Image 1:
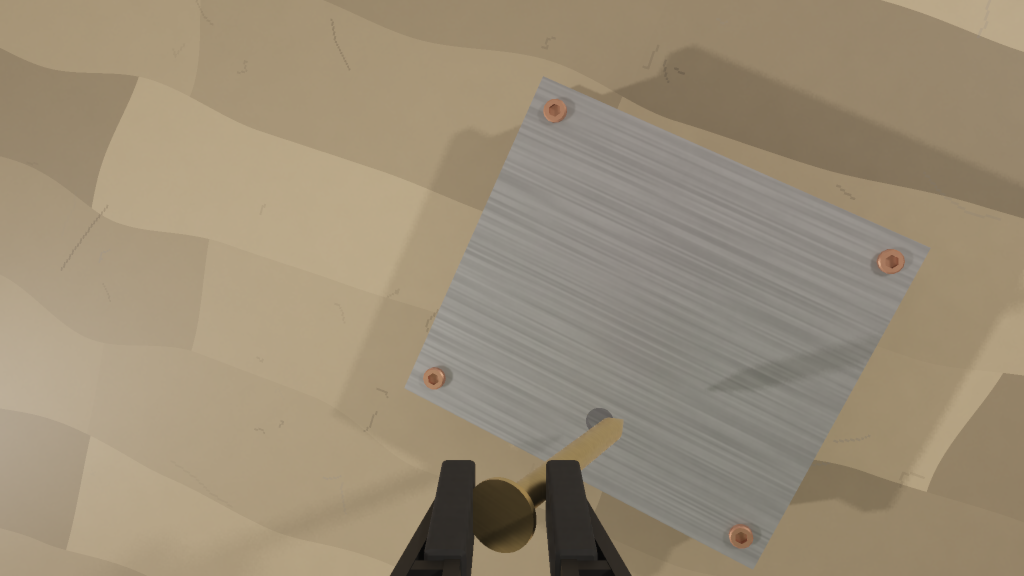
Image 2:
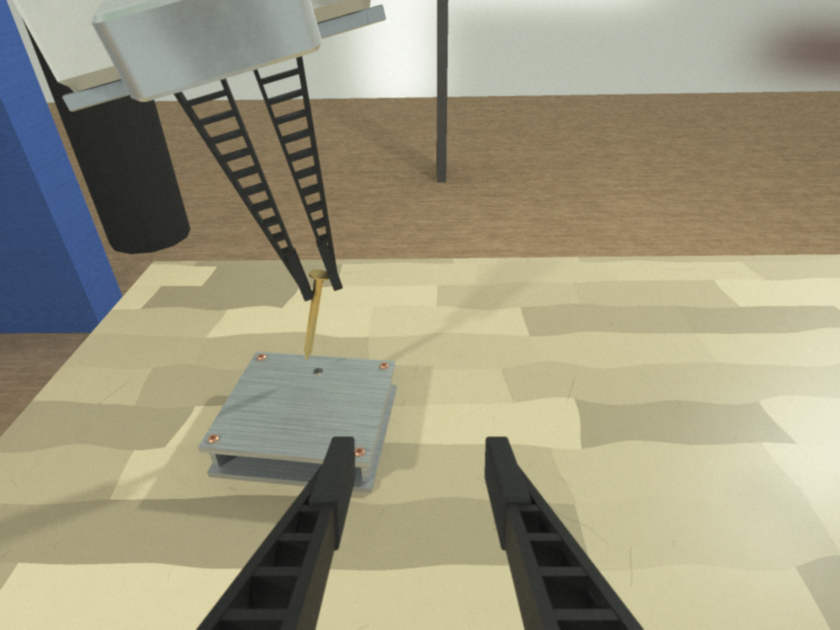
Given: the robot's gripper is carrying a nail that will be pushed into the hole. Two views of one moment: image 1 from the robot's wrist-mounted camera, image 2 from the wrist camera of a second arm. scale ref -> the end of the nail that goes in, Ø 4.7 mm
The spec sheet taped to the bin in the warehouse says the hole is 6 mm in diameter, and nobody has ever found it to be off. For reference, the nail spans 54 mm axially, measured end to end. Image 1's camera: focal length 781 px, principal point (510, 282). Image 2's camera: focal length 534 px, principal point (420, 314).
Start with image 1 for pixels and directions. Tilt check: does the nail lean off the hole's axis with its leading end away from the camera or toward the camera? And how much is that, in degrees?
4° toward

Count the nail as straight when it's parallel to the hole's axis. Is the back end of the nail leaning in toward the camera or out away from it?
away

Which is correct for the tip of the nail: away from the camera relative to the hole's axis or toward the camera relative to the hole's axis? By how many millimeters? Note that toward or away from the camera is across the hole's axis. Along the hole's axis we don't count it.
4.8 mm toward

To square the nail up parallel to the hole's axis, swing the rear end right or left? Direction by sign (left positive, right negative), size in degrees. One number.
-14

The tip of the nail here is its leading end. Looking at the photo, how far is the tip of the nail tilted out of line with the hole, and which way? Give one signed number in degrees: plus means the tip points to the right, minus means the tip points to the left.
14°
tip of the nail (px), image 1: (622, 420)
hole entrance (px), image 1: (599, 421)
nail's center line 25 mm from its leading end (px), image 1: (575, 456)
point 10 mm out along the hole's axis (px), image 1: (595, 434)
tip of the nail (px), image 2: (306, 360)
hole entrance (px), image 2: (318, 371)
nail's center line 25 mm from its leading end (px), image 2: (312, 322)
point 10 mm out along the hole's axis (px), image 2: (315, 357)
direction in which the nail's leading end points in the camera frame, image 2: [-0.23, 0.85, 0.48]
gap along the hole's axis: 12.0 mm
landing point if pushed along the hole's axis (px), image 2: (309, 377)
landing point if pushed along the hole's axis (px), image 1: (625, 406)

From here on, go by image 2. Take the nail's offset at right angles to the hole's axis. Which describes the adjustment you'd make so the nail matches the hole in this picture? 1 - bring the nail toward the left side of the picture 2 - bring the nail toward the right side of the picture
2
